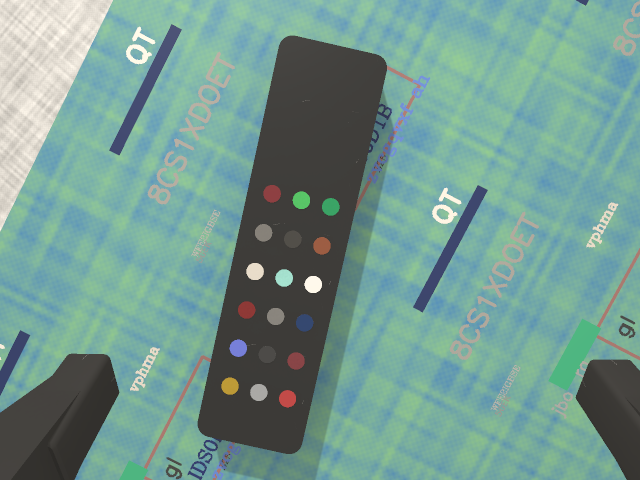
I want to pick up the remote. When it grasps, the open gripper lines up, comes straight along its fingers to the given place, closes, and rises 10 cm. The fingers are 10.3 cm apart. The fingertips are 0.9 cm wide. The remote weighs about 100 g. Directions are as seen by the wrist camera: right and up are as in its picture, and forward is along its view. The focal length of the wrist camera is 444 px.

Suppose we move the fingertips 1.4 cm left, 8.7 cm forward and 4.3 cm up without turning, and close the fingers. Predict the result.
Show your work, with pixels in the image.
Open fingertips: (178, 208) and (424, 210)
Their height above the table: 1.0 cm
Way in: clear.
The fingers overlap it by 1.1 cm from their tips.
Width at the pads: 4.7 cm
Once gripped, the pads press on it about 10° from head-on.
Weight: about 100 g
Center of mass: (292, 247)
The pads can hold that.
Answer: It's held firmly, and lifts cleanly.

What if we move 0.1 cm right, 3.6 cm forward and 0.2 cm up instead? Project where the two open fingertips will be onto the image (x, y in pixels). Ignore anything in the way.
(175, 330) and (515, 333)

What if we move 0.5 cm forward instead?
(125, 367) and (568, 372)
